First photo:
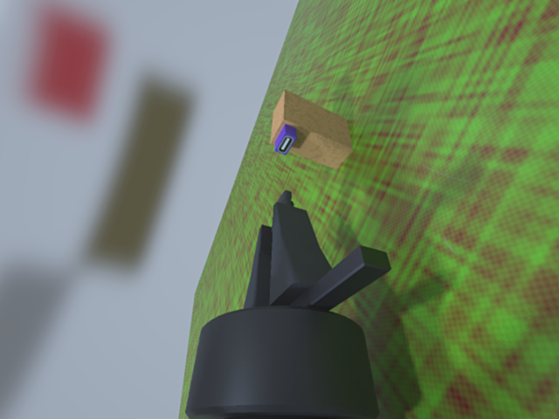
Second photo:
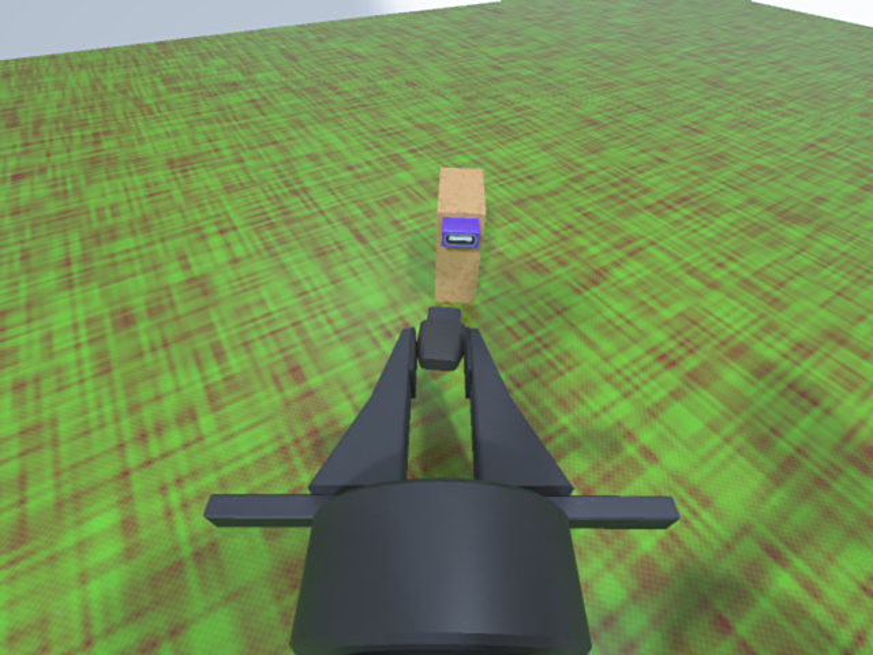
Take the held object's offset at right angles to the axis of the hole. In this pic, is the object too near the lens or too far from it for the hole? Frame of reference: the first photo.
Too far
